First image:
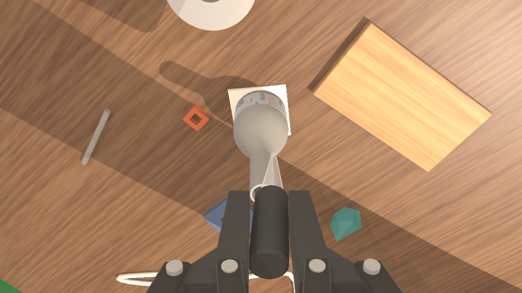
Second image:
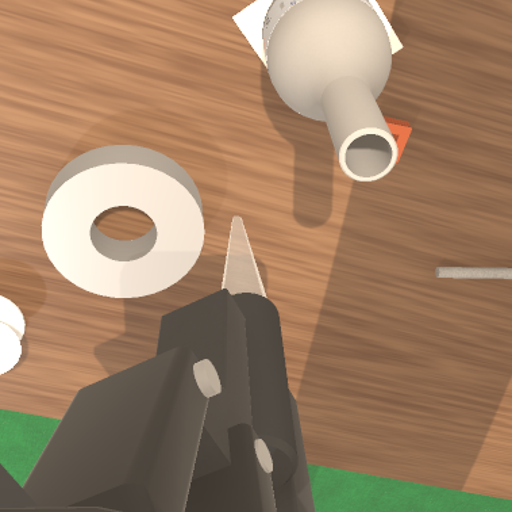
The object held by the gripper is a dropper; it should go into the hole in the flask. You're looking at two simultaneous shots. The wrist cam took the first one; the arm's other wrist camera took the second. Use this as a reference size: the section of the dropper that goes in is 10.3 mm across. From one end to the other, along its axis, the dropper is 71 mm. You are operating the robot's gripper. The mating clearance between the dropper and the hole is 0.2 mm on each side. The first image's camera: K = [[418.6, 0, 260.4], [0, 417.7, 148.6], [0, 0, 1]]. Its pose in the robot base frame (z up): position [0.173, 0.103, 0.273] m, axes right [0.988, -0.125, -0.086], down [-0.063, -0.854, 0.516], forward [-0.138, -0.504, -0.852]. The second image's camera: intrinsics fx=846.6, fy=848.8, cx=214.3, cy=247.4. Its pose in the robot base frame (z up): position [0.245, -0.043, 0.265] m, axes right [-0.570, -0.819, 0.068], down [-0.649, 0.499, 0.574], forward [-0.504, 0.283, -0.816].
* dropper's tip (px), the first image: (273, 154)
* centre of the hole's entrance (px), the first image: (262, 194)
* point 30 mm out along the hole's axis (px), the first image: (263, 233)
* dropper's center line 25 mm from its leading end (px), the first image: (272, 184)
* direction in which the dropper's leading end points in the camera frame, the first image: [0.05, -0.49, 0.87]
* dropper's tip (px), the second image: (237, 219)
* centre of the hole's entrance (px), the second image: (368, 156)
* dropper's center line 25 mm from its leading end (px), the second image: (242, 287)
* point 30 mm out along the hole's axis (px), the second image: (394, 219)
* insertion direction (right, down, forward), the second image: [-0.01, -0.51, 0.86]
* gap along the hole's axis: 11.2 mm
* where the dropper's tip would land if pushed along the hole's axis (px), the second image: (235, 196)
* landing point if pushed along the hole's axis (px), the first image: (273, 142)

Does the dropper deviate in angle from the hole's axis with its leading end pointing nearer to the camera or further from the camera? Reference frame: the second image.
nearer

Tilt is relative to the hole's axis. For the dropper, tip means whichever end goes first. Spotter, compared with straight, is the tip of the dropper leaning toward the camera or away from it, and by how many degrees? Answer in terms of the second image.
Toward the camera, 4°

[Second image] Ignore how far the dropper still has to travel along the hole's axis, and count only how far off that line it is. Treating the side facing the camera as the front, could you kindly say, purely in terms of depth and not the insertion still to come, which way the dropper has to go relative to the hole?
Toward the front

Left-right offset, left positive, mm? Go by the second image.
31.7 mm

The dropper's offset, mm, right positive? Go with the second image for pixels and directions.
-31.7 mm

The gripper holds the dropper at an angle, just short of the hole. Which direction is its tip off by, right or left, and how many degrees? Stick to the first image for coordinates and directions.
Right, 4 degrees

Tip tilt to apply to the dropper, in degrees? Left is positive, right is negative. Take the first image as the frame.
+4°

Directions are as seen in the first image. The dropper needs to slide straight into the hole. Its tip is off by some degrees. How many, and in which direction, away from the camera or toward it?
2 degrees, away from the camera.
